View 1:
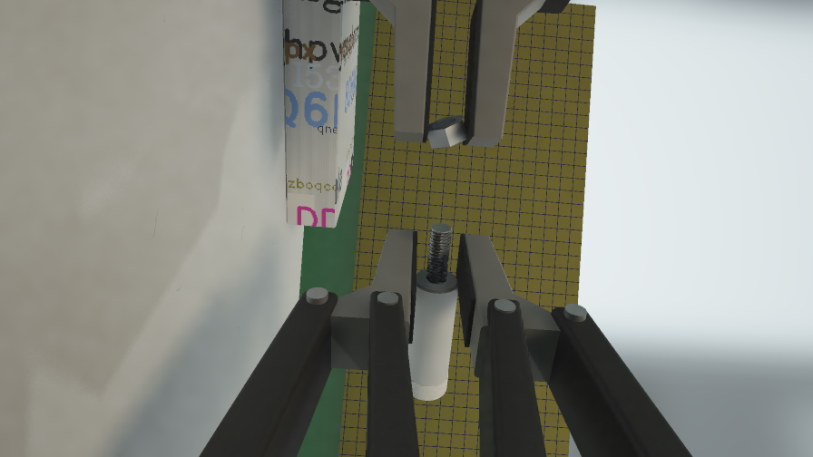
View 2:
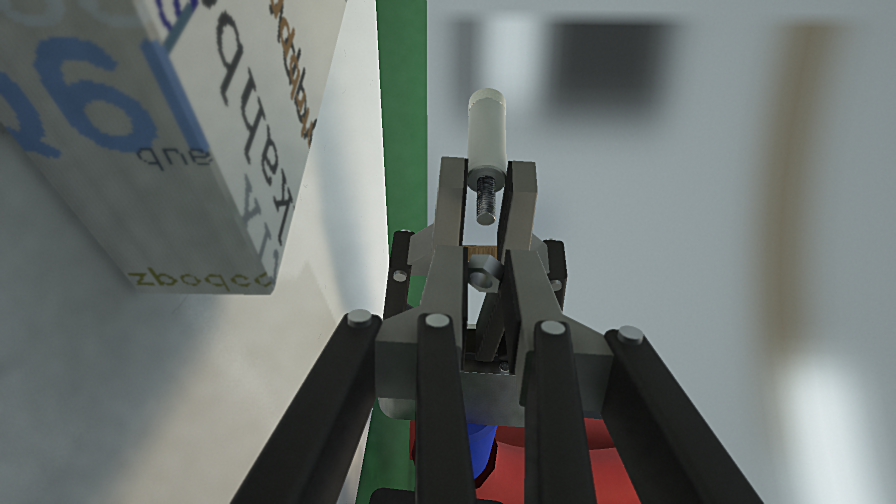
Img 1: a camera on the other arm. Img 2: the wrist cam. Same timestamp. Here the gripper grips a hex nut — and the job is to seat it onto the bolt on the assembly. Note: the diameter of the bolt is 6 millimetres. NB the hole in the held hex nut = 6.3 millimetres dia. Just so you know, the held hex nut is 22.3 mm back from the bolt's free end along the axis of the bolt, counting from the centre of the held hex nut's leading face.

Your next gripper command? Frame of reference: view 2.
Swing the hex nut's rear end 21° right, pivoting on its leading end. Move the hex nut 0.9 mm left and 6.4 mm to the far side. Then slide it straight on.
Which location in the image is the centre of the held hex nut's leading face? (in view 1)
[449, 141]
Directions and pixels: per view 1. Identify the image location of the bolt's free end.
[441, 227]
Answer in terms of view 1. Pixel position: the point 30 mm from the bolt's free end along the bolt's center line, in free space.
[452, 118]
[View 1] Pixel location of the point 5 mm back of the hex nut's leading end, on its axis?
[444, 123]
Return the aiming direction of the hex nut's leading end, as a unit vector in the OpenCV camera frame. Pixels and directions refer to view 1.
[0.31, 0.85, 0.42]
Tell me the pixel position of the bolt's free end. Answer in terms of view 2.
[485, 219]
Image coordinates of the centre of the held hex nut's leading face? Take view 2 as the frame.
[488, 266]
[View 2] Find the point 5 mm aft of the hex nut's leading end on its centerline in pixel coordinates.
[481, 280]
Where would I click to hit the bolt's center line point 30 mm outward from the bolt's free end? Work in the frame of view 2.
[484, 303]
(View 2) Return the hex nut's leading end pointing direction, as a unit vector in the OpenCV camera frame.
[0.41, -0.72, 0.56]
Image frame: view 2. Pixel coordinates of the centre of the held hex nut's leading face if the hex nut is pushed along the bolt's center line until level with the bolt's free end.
[488, 205]
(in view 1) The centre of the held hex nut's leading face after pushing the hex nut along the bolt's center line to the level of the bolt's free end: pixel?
[441, 217]
